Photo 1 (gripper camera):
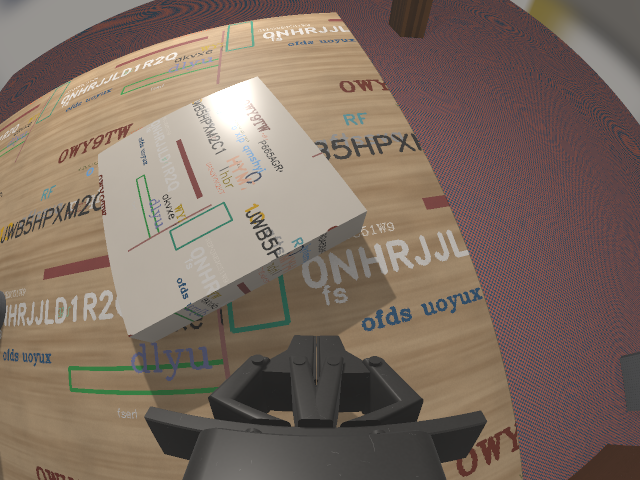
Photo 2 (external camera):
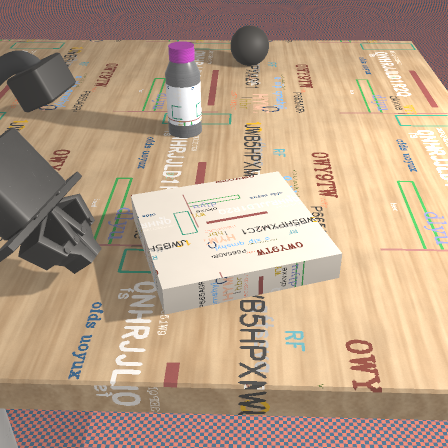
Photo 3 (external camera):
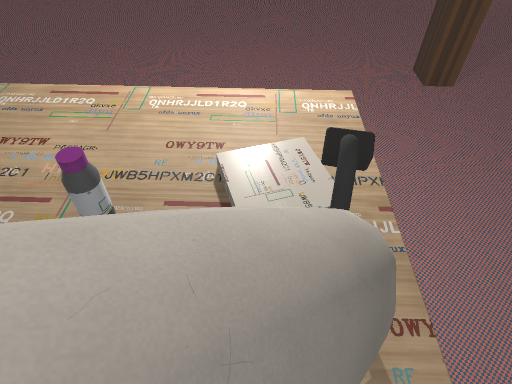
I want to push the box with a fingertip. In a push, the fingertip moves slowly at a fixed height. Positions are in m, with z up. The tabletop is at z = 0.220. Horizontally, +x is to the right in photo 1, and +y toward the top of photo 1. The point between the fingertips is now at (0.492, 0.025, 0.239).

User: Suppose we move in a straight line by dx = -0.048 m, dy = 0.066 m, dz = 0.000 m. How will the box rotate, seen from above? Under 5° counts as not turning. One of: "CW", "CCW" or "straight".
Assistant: straight

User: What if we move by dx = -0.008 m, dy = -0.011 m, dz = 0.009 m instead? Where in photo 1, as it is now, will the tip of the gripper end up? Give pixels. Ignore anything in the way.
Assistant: (295, 380)
